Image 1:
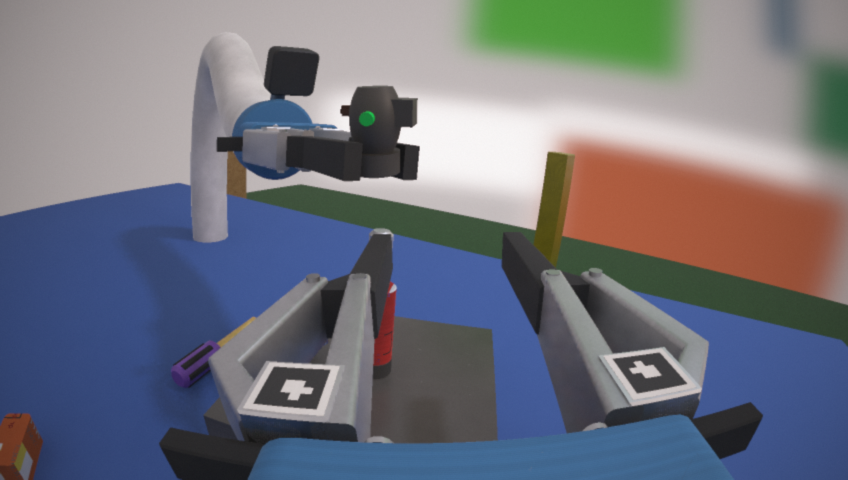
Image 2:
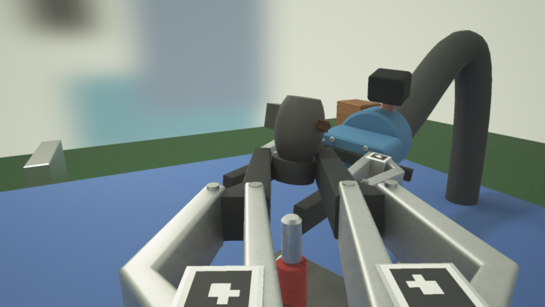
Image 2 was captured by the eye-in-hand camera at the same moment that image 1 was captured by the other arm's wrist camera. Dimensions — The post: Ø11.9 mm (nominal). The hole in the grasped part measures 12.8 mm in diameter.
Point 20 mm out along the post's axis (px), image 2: [291, 183]
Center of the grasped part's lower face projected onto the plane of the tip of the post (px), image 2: [291, 225]
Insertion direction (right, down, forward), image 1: [-0.09, 0.96, 0.28]
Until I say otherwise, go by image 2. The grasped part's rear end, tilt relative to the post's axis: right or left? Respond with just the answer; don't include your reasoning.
Right
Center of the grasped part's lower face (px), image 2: [291, 178]
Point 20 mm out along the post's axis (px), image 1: [384, 189]
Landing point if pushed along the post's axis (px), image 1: [372, 225]
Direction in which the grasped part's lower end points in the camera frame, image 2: [-0.13, 0.97, 0.21]
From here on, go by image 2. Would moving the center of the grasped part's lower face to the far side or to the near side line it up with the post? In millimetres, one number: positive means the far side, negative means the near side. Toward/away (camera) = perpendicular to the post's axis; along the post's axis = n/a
10
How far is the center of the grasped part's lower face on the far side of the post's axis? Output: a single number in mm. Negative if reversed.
-10
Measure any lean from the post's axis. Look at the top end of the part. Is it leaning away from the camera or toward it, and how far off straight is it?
Away from the camera, 5 degrees
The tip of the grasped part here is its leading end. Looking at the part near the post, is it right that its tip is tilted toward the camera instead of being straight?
Yes
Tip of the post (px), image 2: [291, 216]
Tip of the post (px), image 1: [381, 230]
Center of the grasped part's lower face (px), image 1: [376, 172]
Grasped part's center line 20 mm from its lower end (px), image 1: [375, 131]
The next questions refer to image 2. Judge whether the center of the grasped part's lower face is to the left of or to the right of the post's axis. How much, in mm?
0 mm
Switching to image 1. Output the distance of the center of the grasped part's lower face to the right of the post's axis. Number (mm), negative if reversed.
-5
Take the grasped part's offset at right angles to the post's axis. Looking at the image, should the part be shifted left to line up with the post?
No
